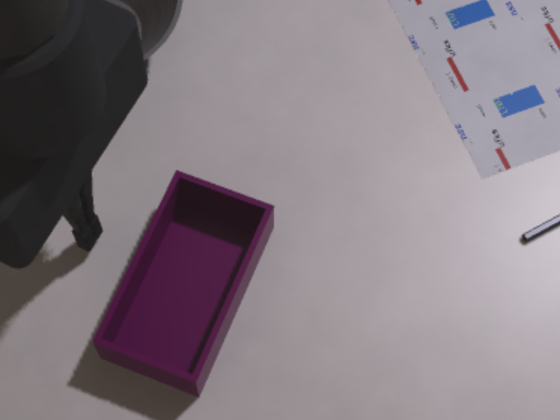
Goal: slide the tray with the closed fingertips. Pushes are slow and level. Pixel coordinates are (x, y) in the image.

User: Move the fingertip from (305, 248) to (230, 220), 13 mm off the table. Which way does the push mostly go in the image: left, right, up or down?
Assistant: left

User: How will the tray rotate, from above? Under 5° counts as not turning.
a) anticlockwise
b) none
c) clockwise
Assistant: a
